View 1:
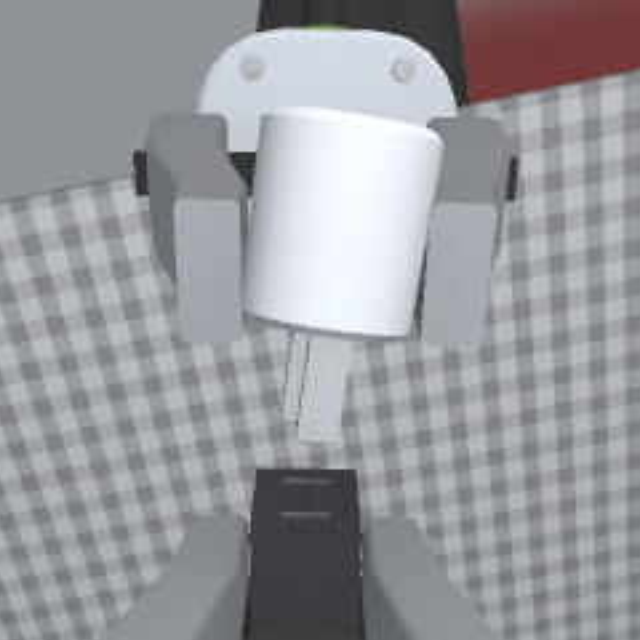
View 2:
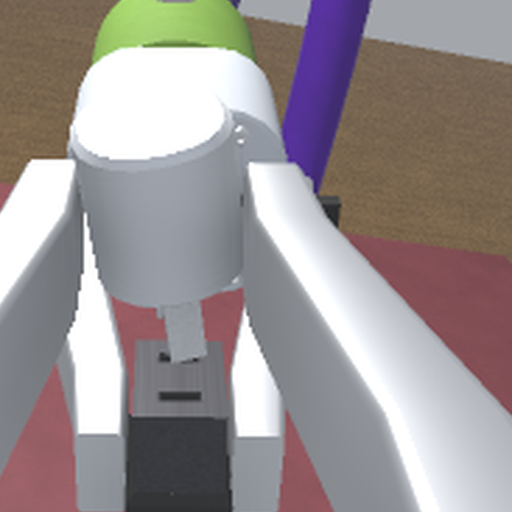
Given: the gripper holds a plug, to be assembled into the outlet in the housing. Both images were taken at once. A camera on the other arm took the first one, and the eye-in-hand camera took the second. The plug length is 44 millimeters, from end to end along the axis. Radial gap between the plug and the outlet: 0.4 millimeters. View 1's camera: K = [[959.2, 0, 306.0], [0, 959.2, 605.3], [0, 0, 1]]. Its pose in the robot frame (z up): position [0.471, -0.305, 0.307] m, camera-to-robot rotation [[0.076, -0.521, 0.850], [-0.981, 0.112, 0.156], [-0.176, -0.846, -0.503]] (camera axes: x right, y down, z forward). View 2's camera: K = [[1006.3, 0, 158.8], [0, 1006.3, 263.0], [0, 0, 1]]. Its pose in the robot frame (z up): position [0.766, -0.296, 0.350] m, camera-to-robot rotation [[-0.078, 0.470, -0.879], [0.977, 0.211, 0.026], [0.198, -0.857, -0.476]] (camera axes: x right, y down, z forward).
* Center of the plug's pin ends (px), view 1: (306, 433)
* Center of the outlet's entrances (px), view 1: (305, 499)
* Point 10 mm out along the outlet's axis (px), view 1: (306, 440)
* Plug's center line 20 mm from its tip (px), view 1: (326, 301)
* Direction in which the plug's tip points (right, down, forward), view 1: [-0.15, 0.91, 0.39]
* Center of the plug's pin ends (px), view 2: (181, 335)
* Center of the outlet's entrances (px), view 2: (179, 376)
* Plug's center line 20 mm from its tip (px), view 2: (168, 246)
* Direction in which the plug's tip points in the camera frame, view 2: [0.12, 0.80, 0.59]
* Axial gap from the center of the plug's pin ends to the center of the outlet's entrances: 10 mm
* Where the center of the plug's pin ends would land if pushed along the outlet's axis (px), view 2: (180, 383)
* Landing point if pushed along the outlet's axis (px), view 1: (305, 493)
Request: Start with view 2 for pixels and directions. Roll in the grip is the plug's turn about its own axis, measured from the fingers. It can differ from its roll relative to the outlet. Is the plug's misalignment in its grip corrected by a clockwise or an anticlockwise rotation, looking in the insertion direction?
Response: Clockwise
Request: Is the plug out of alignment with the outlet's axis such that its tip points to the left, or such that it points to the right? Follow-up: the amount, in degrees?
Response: 7° right
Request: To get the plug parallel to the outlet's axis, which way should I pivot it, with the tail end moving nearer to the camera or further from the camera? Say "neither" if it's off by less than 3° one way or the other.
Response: Further
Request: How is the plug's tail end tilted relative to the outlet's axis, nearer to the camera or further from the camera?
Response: Nearer
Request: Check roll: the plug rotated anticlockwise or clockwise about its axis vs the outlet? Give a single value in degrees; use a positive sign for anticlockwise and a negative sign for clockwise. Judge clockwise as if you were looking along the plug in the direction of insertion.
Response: 11
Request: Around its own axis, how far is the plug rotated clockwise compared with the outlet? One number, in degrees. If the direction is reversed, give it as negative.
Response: -11
